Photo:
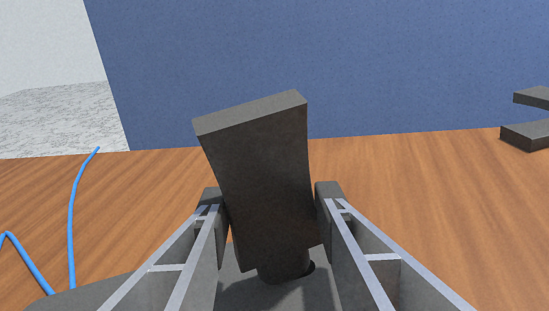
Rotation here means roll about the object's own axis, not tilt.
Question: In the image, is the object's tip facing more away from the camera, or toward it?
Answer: Away
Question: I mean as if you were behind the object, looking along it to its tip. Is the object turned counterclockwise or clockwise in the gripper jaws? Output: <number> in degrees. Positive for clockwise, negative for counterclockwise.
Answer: -16
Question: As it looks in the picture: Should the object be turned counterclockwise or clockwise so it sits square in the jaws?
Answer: Clockwise
